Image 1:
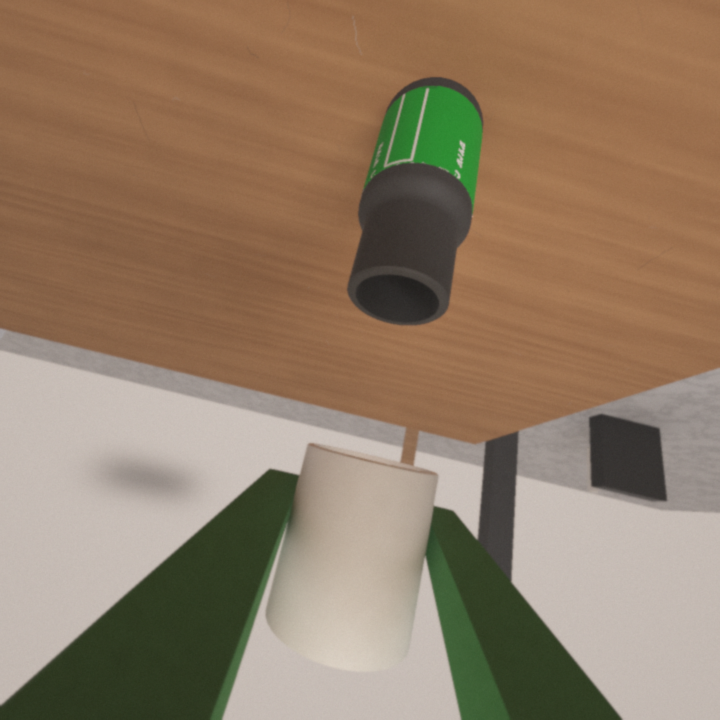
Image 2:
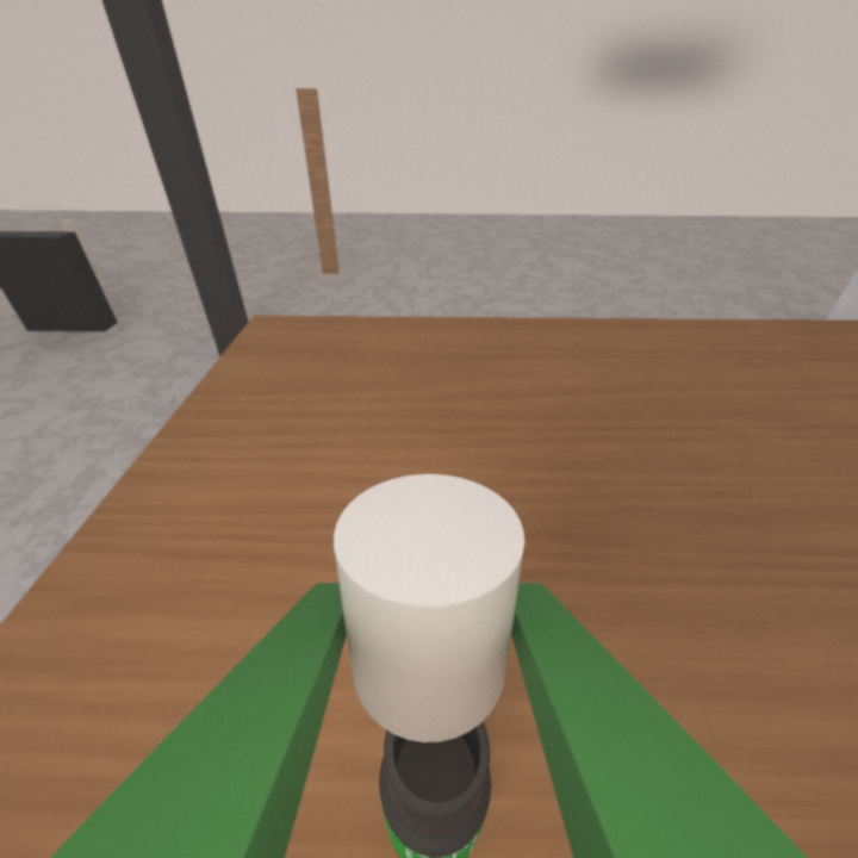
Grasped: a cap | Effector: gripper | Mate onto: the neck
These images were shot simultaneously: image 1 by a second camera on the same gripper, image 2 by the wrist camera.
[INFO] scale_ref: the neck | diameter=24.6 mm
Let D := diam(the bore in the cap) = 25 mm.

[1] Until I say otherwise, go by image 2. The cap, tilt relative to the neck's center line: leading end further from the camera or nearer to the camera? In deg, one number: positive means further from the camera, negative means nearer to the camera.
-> -9
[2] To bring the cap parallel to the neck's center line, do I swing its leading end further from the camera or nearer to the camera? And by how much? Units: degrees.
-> 9° further
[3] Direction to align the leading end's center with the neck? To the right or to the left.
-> right
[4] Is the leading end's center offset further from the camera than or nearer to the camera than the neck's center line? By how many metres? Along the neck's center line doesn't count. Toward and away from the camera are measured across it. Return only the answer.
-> 0.003 m further
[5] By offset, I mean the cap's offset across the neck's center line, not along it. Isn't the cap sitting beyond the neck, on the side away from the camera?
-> Yes
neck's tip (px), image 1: (396, 300)
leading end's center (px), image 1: (372, 457)
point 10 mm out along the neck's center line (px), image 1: (388, 337)
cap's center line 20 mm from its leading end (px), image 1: (350, 559)
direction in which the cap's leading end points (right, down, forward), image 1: [0.22, -0.95, 0.21]
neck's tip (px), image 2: (436, 745)
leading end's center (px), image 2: (429, 657)
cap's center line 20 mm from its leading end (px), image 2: (429, 580)
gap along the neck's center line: 0.037 m
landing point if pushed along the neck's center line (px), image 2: (427, 728)
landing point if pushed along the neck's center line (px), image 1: (401, 309)
